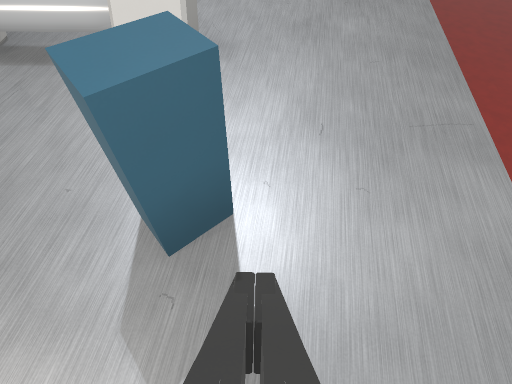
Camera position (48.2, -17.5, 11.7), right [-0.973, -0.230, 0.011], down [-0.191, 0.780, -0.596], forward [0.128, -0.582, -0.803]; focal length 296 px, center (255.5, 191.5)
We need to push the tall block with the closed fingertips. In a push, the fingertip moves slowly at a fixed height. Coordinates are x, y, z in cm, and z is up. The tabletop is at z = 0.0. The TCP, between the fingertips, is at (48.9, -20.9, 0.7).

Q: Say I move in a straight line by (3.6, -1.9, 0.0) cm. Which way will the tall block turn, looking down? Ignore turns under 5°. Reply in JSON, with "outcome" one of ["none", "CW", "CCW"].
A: {"outcome": "CW"}

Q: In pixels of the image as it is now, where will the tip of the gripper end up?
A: (180, 230)
